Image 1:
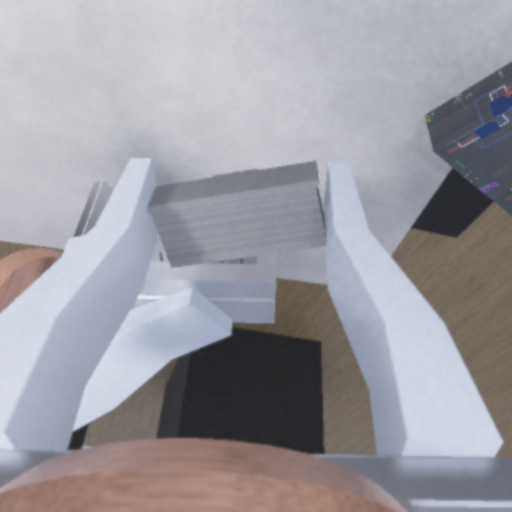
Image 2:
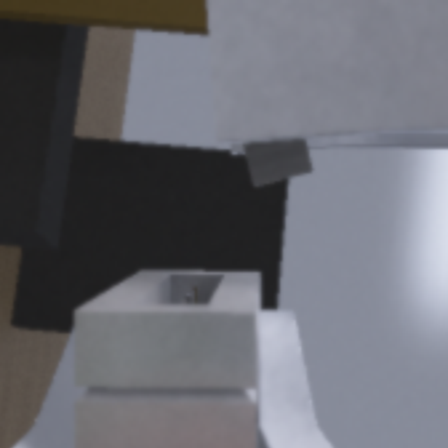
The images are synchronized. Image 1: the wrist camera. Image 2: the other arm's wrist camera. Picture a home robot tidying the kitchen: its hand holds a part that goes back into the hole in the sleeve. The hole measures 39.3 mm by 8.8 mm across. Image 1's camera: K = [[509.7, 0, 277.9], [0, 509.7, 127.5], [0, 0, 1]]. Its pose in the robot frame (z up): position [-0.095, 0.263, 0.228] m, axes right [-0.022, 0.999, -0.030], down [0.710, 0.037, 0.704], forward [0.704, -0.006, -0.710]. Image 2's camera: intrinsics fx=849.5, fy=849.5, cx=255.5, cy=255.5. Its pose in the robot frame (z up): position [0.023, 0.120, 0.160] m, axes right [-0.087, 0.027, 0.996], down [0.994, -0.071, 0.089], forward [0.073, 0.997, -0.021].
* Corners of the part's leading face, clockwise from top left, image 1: (178, 246), (325, 225), (327, 246), (171, 268)
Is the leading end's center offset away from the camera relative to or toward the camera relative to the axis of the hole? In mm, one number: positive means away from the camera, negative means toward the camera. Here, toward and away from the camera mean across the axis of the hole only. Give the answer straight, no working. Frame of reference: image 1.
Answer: -16
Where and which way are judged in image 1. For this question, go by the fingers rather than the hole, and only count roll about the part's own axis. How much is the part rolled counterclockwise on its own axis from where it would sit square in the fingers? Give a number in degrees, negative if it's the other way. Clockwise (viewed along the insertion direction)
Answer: -1
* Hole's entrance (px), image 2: (186, 287)
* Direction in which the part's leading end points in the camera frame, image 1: [0.20, 0.89, 0.42]
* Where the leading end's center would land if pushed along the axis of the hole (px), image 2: (276, 275)
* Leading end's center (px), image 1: (249, 246)
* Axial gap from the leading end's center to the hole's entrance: 19 mm
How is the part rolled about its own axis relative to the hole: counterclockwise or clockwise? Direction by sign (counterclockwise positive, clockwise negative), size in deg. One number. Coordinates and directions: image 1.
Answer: 0
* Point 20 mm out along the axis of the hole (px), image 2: (186, 144)
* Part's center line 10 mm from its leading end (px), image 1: (240, 214)
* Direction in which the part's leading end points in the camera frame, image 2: [0.25, 0.92, 0.29]
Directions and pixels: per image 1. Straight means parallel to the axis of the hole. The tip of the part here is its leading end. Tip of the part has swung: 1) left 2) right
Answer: 2
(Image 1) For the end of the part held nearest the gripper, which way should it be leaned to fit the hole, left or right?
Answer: right
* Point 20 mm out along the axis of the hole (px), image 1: (183, 204)
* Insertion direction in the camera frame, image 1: [-0.02, 0.76, 0.65]
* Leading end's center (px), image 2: (277, 154)
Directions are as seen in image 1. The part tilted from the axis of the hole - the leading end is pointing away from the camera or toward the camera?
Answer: Toward
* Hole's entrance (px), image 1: (190, 249)
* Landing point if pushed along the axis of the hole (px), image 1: (250, 290)
